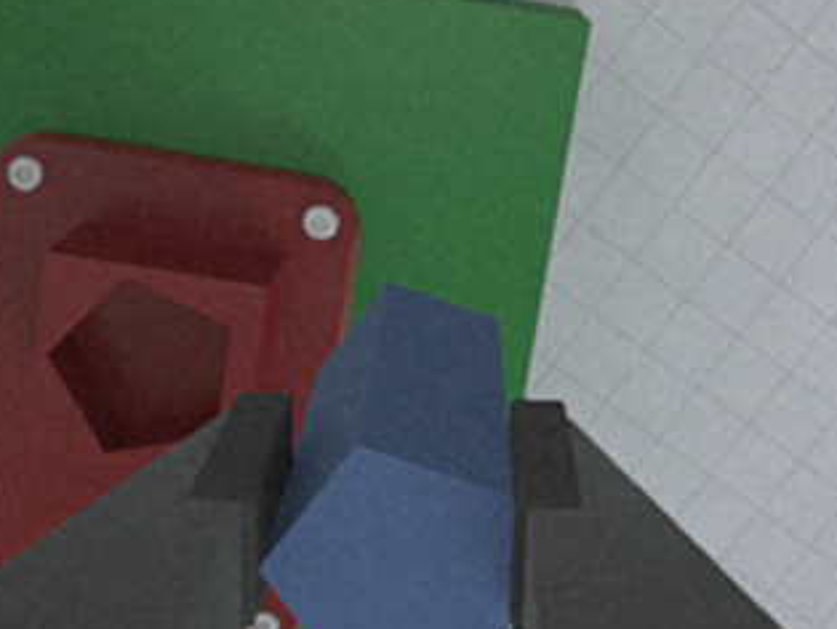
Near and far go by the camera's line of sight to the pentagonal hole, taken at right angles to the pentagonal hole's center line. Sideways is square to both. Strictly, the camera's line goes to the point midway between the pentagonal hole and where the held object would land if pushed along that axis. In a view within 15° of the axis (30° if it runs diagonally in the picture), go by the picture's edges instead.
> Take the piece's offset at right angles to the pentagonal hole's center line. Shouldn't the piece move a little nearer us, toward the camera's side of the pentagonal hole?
No

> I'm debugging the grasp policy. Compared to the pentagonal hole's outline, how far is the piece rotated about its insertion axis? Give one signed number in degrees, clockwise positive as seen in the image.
-8°

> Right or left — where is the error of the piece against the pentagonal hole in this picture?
Right

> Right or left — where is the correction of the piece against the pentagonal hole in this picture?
Left

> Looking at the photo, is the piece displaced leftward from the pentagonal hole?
No
